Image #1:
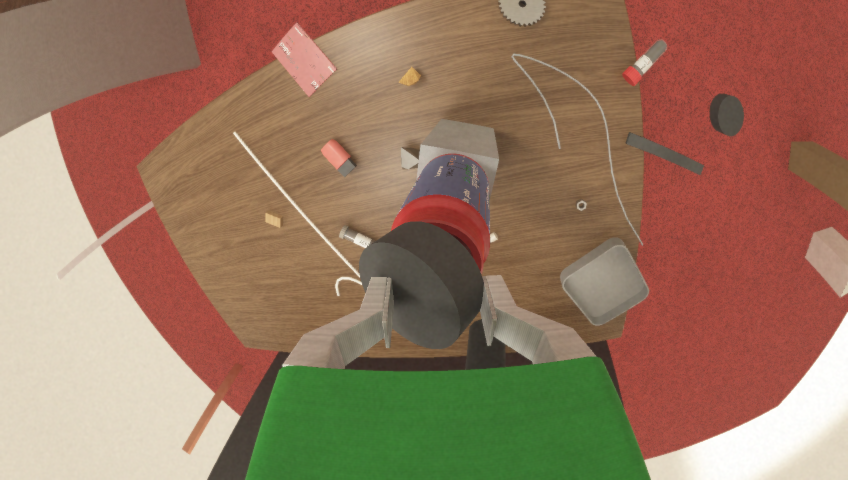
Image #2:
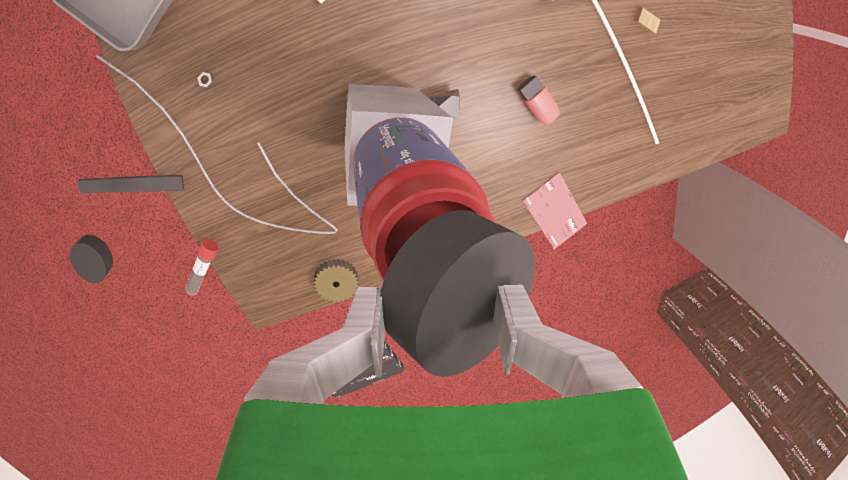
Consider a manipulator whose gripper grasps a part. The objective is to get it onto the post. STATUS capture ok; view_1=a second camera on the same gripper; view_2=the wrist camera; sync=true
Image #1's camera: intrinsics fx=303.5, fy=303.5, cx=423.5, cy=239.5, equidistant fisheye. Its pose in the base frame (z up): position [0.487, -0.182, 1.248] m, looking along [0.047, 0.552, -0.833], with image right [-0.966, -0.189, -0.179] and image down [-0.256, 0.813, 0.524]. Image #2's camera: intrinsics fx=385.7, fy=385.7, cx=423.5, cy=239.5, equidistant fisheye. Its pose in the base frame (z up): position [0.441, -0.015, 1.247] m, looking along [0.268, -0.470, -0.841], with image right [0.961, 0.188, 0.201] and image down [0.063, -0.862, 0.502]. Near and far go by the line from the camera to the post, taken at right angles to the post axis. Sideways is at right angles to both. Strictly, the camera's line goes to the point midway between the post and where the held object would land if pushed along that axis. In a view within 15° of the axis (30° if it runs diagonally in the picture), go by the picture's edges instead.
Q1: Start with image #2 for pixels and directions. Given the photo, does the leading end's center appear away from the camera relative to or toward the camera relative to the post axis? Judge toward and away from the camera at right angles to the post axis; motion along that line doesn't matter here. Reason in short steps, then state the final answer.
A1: Image #2: leading end at (443, 281), post at (437, 249)
Image #1: leading end at (432, 275), post at (434, 264)
Let g be the gap along the axis, d the offset away from image #2's camera, and s the offset to the right in image #2
s ≈ -2.9 mm
In image #2 it looks 11.6 mm out along the axis: 0.57 g + 0.82 d + 0.01 s = 11.6
In image #1 it looks 5.2 mm out along the axis: 0.61 g - 0.68 d + 0.4 s = 5.2
Solving: g = 14.8 mm, d = 3.9 mm
So: Away
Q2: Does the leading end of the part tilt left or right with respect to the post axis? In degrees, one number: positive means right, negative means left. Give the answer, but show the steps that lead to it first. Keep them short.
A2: Leading end at (443, 281)
20 mm back along its center line: (481, 308)
If it were straight, that would be at (457, 318)
The difference has a component of 25.8 px right
At about 3.05 px/mm, that's 25.8 / 3.05 = 8.5 mm
Its rear end leans asin(8.5 / 20) = 25° that way, so its leading end points left
So: -25
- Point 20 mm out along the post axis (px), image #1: (427, 289)
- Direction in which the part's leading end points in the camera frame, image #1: [0.59, -0.45, 0.67]
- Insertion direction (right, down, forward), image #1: [0.18, -0.52, 0.83]
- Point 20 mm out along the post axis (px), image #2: (450, 279)
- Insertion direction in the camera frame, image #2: [-0.20, -0.50, 0.84]
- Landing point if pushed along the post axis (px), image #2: (434, 259)
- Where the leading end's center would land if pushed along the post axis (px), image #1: (436, 257)
